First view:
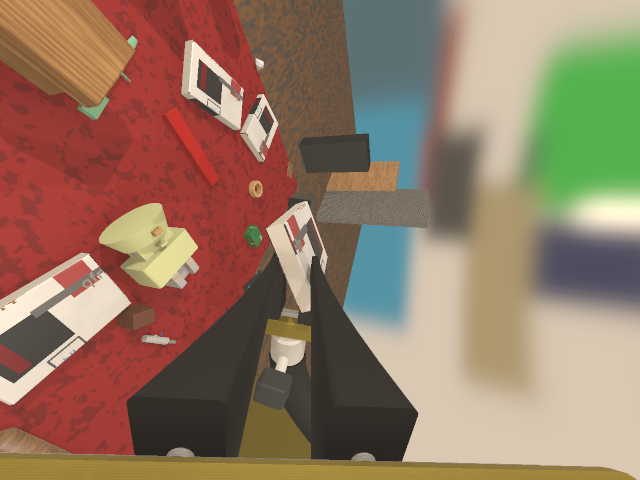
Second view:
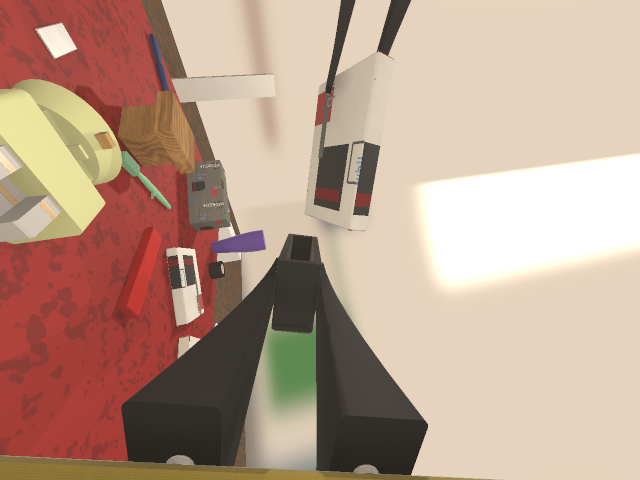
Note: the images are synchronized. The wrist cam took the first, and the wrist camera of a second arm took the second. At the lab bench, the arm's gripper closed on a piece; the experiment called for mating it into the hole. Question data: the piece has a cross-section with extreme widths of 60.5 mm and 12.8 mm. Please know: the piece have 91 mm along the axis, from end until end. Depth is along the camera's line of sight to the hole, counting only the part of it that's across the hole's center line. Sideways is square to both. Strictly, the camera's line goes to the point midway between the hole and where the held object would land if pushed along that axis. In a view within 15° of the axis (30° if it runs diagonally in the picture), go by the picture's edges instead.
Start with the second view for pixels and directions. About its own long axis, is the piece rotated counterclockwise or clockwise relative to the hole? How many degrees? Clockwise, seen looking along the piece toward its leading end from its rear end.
counterclockwise, 27°

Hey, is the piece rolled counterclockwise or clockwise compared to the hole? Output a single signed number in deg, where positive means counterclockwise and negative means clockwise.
27

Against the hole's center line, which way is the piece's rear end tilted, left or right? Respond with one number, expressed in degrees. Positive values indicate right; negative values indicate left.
0

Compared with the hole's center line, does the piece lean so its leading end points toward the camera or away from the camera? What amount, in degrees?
0°

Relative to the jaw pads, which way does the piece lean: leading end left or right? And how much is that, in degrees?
right, 9°

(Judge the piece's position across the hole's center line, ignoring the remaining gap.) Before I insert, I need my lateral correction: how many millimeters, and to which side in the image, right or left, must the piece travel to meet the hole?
17 mm, left

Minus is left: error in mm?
17 mm

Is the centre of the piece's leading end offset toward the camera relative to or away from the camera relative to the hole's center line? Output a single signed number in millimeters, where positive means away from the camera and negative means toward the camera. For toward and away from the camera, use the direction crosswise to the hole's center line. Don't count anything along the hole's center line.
9

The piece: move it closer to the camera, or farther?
Closer

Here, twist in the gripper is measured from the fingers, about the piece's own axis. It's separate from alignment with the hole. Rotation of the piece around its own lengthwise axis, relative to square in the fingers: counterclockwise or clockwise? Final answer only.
counterclockwise

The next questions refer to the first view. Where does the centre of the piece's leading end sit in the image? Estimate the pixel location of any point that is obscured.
x=311, y=231

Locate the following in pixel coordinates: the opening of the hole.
x=296, y=232

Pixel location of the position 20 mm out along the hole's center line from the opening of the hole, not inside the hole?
x=292, y=237

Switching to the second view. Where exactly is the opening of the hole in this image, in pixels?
x=301, y=245

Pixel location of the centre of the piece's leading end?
x=330, y=221

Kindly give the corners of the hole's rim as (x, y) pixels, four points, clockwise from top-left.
x=293, y=235, x=312, y=237, x=314, y=261, x=285, y=258

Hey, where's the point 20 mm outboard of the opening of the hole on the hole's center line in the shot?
x=305, y=215

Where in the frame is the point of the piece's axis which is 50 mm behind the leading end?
x=341, y=144

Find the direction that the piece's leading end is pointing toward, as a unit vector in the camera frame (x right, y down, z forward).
[-0.13, 0.97, 0.21]

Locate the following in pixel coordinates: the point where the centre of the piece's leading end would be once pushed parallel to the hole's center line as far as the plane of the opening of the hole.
x=327, y=245

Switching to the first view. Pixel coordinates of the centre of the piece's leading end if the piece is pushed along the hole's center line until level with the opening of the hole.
x=313, y=227
